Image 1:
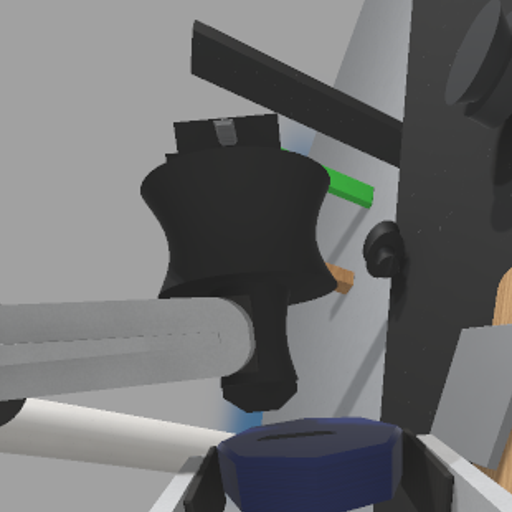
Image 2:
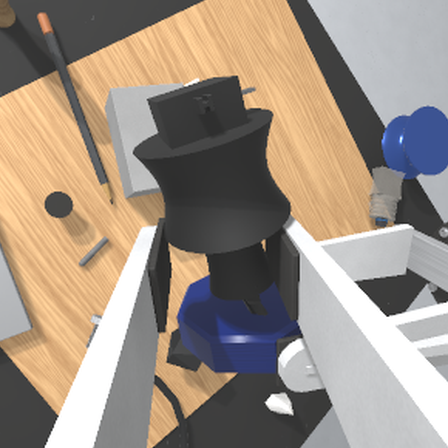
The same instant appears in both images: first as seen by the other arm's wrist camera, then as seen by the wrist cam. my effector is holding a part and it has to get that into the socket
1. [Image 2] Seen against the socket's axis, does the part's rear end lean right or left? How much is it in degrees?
7 deg left
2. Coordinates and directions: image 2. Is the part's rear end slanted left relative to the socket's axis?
Yes
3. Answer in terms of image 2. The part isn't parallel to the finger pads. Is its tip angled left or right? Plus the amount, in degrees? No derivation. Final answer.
11 deg right
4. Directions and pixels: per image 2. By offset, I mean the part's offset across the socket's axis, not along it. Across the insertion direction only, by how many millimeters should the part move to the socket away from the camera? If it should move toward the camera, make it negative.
+10.6 mm
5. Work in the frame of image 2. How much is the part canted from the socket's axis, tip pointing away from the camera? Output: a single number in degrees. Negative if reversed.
2
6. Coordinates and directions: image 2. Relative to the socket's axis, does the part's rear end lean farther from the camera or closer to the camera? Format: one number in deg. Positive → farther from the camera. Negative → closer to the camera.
-2
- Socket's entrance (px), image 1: [296, 435]
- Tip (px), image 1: [262, 411]
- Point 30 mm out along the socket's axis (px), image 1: [287, 333]
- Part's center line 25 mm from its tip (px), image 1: [253, 328]
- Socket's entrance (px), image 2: [250, 299]
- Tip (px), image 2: [247, 298]
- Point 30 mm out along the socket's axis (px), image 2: [242, 231]
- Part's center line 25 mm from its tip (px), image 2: [230, 239]
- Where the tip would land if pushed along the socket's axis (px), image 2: [249, 315]
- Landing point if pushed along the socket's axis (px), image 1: [265, 435]
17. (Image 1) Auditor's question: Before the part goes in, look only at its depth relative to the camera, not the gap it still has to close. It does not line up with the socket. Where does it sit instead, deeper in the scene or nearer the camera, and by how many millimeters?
Deeper in the scene, 4.2 mm
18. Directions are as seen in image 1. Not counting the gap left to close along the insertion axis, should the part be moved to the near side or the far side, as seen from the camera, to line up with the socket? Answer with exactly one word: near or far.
near
